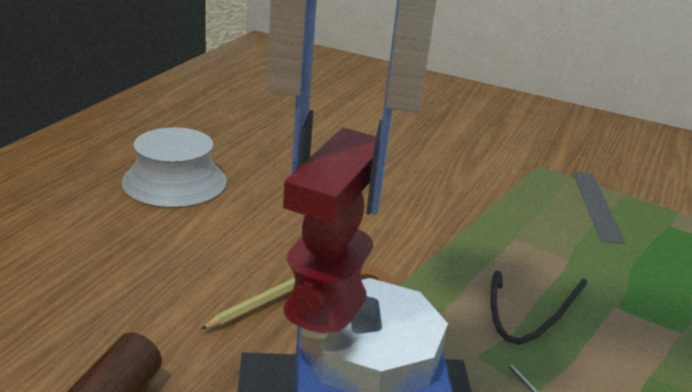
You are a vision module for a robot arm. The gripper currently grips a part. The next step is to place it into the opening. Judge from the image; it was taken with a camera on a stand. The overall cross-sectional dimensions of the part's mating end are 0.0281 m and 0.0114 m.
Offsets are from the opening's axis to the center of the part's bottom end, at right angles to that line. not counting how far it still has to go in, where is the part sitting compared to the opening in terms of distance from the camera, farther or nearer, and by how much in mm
nearer, 11.3 mm

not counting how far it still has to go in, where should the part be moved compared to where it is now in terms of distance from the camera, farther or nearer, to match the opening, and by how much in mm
farther, 11.3 mm

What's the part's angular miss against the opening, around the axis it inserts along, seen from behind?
26 degrees clockwise

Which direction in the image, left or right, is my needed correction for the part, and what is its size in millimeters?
Right, 19.6 mm

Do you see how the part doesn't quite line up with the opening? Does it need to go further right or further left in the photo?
It needs to go further right.

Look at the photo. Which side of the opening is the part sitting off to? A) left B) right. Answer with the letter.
A

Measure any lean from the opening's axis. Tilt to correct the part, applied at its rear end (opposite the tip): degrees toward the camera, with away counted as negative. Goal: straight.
-2°

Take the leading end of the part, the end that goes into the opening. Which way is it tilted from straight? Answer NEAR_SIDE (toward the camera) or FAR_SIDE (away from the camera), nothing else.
FAR_SIDE
